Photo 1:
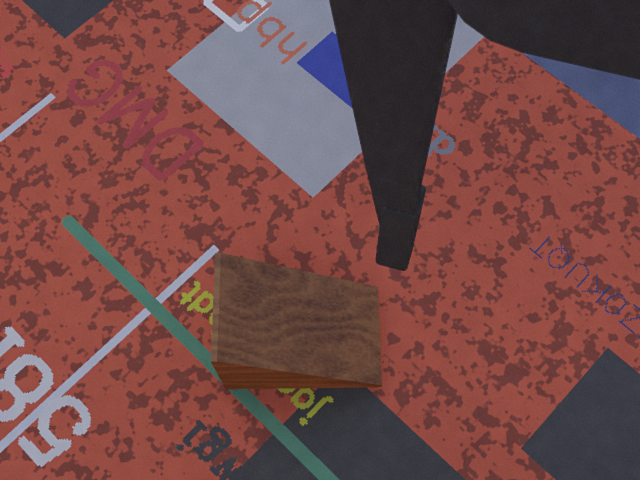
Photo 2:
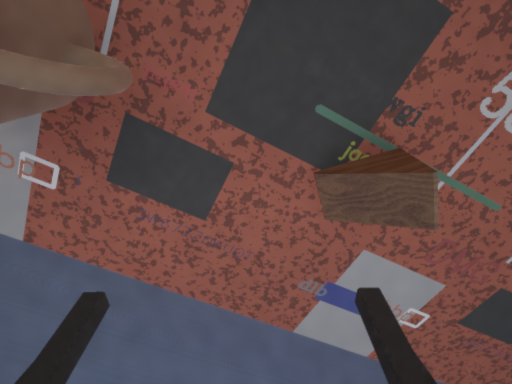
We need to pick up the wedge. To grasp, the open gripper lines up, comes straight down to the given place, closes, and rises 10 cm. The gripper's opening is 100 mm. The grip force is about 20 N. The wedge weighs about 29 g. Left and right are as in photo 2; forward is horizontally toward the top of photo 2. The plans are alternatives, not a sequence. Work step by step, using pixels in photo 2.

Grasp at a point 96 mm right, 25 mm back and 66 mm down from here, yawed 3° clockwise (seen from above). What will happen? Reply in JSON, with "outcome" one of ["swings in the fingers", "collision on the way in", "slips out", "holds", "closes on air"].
Open fingertips: (309, 240) and (456, 244)
Their height above the table: 23 mm
Way in: clear.
Between the pads: nothing. They close 11 mm to the side of it.
Answer: {"outcome": "closes on air"}

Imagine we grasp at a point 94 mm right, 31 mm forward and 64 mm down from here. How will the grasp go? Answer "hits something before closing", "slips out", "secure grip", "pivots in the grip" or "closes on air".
Open fingertips: (314, 166) and (491, 164)
Their height above the table: 25 mm
Way in: clear.
The fingers overlap it by 15 mm from their tips.
They meet a corner or a slope.
That's too steep for friction to hold.
Answer: slips out

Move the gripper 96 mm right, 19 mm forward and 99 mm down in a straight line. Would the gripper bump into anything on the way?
Path of the gripper's tip: (232, 296) to (377, 163)
Height above the table: 89 mm to -10 mm
After 70 mm, a finger hits the wedge at (431, 204).
Answer: Yes.
